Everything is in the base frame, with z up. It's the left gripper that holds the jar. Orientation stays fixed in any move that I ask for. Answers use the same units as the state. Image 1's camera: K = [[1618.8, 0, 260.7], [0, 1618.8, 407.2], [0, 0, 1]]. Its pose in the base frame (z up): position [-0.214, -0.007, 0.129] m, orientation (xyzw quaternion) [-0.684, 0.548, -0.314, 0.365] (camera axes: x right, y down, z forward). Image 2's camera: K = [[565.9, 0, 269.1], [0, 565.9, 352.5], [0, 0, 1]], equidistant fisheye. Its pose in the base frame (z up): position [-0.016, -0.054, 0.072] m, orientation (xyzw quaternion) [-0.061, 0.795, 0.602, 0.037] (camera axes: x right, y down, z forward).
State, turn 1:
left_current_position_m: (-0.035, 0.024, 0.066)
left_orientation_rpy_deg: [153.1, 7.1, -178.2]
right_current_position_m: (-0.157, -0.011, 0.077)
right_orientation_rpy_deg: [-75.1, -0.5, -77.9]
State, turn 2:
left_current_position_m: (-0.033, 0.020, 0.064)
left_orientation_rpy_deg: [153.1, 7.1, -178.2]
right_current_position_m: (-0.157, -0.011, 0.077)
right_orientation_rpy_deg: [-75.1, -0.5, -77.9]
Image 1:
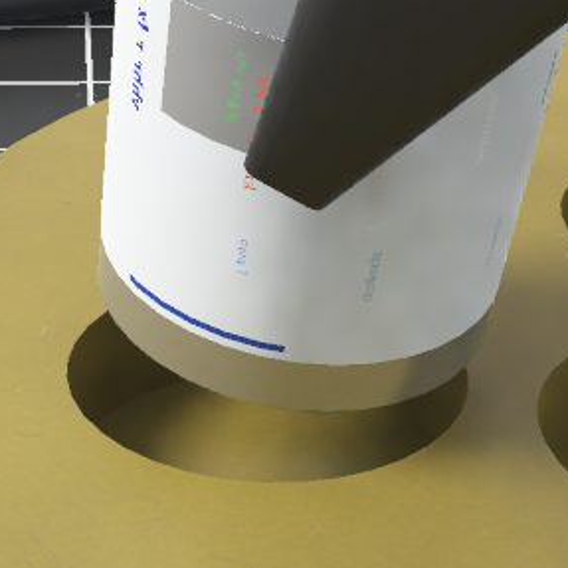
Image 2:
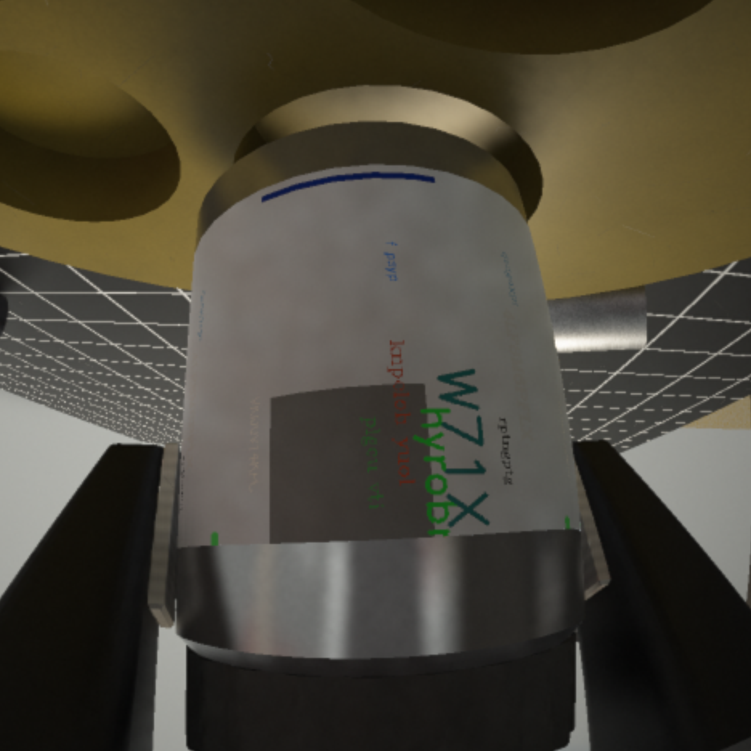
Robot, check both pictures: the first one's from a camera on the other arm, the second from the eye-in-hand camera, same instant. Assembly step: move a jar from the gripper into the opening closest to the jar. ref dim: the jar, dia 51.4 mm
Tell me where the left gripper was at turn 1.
(-0.035, 0.024, 0.066)
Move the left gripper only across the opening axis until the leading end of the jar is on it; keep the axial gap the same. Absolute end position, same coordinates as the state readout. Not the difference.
(-0.038, 0.022, 0.064)
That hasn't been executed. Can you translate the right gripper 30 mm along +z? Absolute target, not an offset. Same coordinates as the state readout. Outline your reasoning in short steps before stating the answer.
Now at (-0.157, -0.011, 0.077)
Move by (0.000, 0.000, 0.030)
x: -0.157 + 0.000 = -0.157
y: -0.011 + 0.000 = -0.011
z: 0.077 + 0.030 = 0.107
=> (-0.157, -0.011, 0.107)
